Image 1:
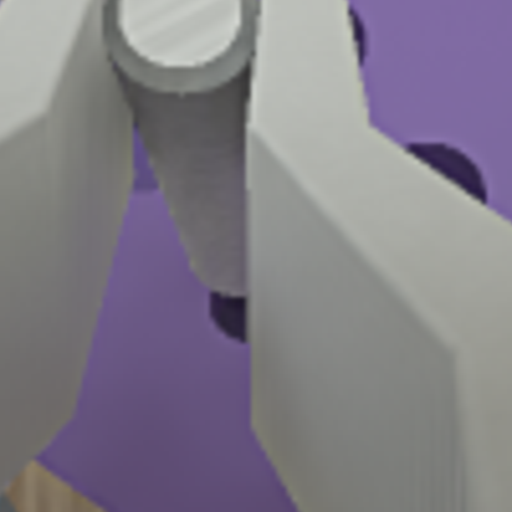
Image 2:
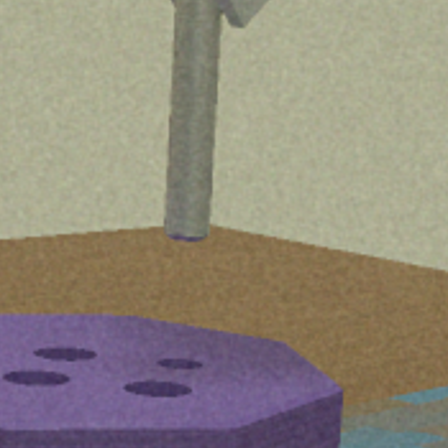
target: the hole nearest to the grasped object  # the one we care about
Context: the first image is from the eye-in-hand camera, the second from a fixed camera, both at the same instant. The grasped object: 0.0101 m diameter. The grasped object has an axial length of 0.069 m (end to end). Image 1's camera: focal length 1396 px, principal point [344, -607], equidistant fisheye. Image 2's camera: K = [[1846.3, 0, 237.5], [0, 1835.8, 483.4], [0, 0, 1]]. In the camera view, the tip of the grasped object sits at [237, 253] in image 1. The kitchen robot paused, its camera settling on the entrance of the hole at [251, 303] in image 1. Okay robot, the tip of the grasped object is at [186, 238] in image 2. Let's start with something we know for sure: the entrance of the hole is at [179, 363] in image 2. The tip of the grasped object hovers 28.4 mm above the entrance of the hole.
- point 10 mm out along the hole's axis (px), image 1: [247, 288]
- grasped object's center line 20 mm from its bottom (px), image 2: [191, 147]
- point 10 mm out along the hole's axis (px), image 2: [181, 320]
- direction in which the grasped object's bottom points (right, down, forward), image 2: [-0.06, 0.96, 0.27]
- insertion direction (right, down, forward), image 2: [-0.06, 0.96, 0.27]
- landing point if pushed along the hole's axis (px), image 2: [180, 364]
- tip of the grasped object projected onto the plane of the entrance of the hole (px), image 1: [250, 303]
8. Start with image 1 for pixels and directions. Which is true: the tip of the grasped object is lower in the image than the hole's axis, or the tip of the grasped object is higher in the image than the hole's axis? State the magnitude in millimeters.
0 mm
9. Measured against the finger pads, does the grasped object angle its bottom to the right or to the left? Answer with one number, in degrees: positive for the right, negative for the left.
0
